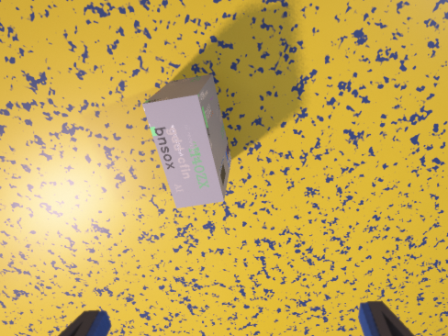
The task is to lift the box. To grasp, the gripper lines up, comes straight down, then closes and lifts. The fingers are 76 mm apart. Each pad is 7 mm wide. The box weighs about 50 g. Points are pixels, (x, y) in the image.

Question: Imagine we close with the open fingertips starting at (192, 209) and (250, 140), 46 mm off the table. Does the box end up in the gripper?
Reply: No.
